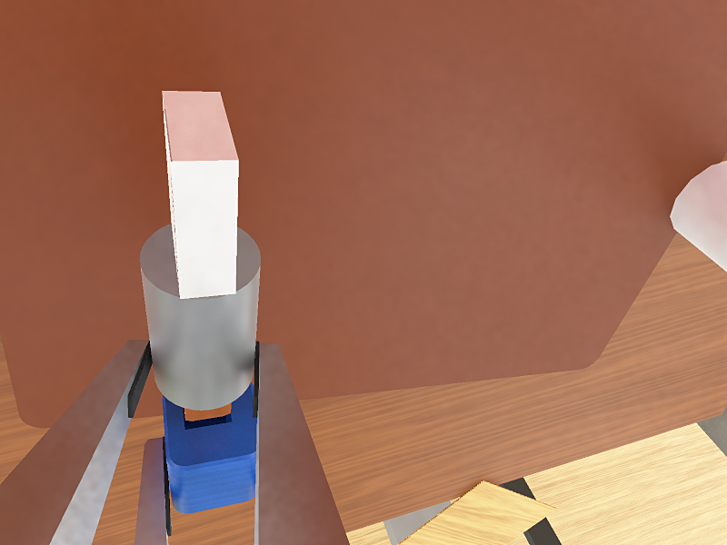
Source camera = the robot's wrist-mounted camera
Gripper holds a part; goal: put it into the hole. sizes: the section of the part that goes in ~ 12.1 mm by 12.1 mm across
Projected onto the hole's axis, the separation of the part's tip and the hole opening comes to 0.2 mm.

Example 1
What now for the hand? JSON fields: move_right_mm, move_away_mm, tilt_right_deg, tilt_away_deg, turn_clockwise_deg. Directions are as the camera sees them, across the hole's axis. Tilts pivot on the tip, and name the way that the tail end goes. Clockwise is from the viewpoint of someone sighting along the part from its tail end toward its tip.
{"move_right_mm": 0.0, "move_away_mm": 0.0, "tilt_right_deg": 0, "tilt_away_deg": 0, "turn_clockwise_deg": 0}

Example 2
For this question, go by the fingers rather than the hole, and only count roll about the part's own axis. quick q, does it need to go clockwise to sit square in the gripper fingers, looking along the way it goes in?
yes

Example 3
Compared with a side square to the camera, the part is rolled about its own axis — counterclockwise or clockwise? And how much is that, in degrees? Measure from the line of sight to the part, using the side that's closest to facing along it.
counterclockwise, 5°
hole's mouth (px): [206, 406]
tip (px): [206, 406]
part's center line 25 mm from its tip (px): [204, 349]
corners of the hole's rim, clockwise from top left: [181, 391], [226, 385], [232, 421], [184, 429]
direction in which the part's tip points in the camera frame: [-0.16, 0.73, 0.66]
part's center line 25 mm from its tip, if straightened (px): [204, 350]
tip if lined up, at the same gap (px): [206, 406]
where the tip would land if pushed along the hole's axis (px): [206, 406]
